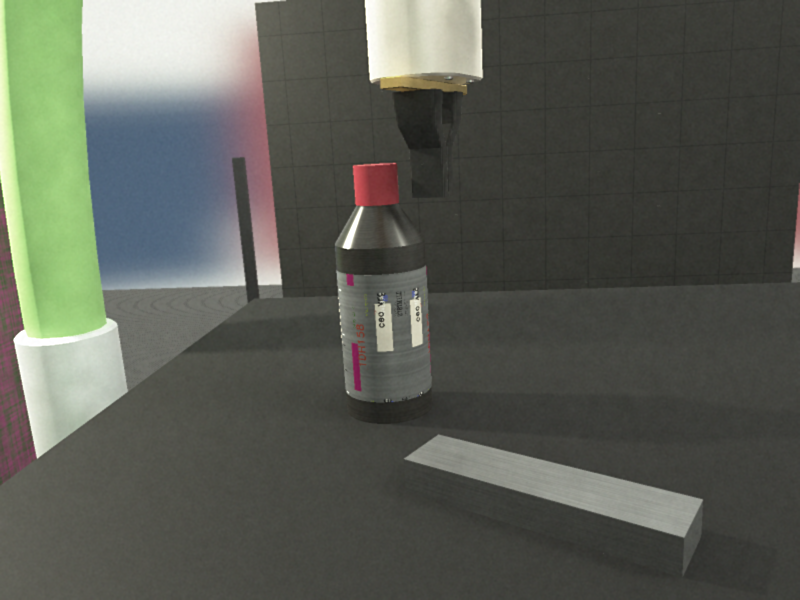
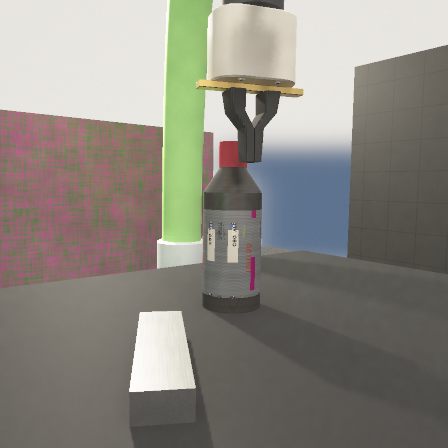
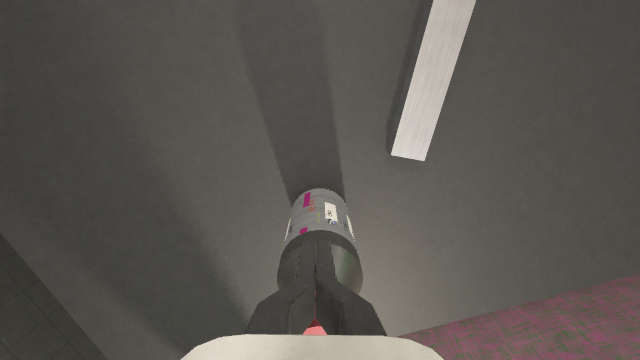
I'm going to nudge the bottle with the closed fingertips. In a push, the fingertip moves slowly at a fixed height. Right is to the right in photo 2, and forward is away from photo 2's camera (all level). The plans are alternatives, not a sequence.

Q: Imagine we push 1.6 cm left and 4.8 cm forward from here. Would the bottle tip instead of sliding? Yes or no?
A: Yes

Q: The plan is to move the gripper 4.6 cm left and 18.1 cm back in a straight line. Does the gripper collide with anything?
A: No.

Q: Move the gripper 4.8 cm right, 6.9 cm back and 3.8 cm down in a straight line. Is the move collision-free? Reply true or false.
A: true

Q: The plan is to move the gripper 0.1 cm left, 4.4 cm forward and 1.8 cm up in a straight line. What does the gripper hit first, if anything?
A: The bottle

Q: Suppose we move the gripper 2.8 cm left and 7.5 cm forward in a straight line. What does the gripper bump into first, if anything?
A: The bottle
